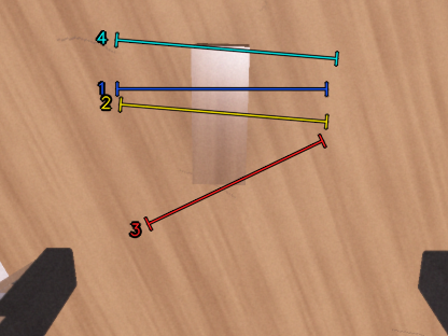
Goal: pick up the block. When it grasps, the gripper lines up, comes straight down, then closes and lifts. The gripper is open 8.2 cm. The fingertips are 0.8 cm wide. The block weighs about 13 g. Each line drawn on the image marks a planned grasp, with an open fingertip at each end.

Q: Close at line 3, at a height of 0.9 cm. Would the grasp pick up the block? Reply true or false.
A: false
